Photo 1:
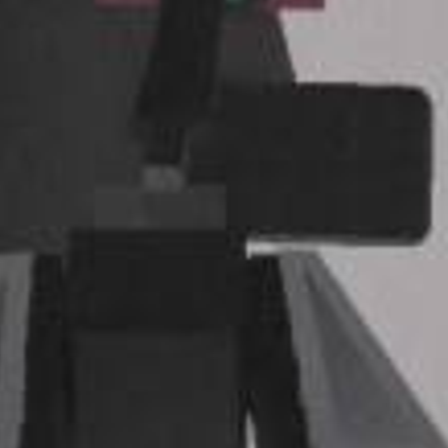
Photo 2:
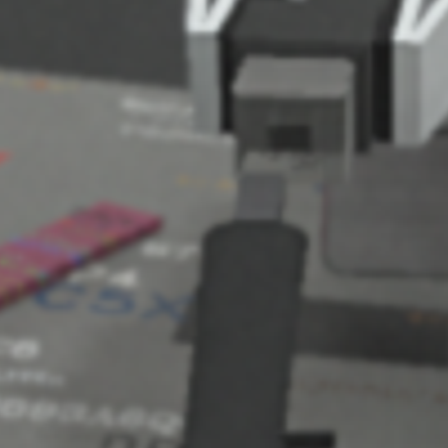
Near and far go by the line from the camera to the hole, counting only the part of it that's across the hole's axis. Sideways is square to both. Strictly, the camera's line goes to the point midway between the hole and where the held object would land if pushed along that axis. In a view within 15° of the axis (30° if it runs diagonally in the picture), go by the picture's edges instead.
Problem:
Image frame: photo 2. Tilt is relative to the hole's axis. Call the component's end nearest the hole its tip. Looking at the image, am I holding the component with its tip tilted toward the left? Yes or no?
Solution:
Yes
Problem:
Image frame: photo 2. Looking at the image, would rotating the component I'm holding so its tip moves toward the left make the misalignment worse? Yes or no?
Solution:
Yes
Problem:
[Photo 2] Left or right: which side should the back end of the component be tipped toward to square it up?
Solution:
Left
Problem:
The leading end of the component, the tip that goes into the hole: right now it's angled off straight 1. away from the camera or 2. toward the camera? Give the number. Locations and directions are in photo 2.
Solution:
2
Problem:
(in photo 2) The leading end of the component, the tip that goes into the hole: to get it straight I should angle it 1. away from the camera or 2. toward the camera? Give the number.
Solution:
1
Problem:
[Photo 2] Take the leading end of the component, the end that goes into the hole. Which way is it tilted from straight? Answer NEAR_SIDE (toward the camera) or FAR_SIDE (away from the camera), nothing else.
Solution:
NEAR_SIDE
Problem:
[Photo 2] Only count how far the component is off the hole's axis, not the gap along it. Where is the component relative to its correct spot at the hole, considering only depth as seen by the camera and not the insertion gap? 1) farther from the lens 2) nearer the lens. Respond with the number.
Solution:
2
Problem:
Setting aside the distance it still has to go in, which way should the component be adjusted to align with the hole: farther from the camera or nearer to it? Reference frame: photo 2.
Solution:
Farther
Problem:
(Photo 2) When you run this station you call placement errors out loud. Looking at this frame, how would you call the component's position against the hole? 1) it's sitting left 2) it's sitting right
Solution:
1
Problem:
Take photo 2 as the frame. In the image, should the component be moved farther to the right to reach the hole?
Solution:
Yes
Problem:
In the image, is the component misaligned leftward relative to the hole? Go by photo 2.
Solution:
Yes
